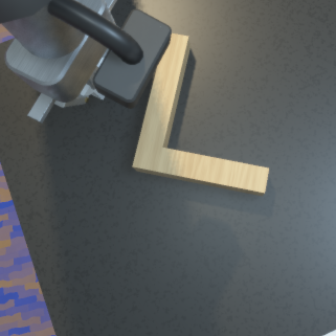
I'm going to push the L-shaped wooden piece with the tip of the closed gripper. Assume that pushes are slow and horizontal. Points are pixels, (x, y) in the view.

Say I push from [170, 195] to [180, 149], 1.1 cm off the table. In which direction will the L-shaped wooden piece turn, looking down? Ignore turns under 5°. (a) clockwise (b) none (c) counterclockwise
b
